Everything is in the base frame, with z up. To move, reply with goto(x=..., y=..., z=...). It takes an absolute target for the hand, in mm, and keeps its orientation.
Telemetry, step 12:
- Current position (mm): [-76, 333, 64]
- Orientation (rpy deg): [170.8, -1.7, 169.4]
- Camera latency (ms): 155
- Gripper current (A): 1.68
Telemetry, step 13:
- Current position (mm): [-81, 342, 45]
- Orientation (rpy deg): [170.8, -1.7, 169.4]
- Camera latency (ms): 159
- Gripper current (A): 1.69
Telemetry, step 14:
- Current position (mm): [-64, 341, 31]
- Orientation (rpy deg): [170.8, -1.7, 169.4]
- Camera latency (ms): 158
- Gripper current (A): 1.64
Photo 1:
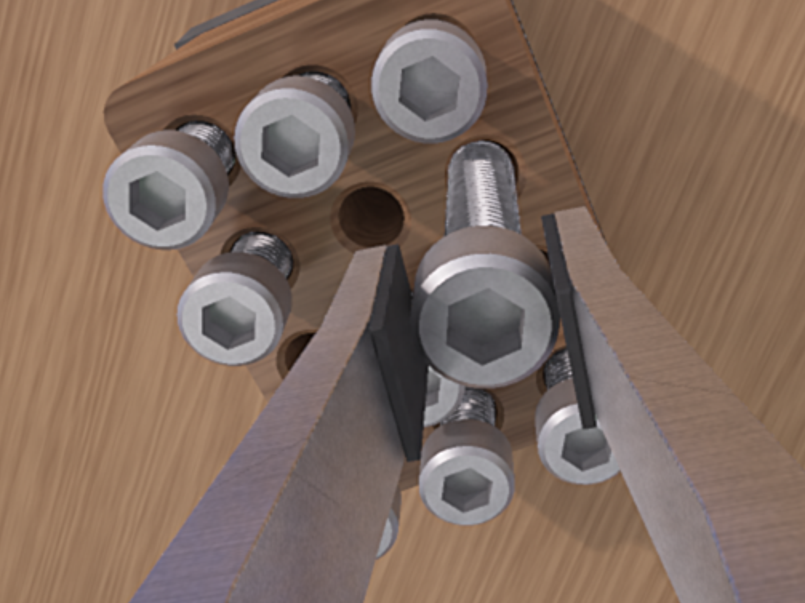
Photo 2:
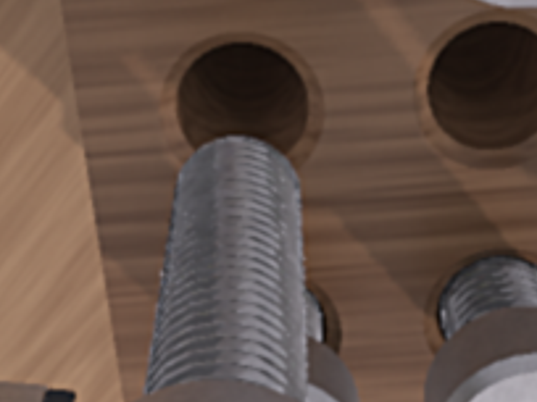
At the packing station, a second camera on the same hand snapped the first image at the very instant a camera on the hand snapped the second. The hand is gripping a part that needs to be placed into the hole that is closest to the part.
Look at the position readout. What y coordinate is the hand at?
341 mm

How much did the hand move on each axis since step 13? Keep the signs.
[17, -1, -14]
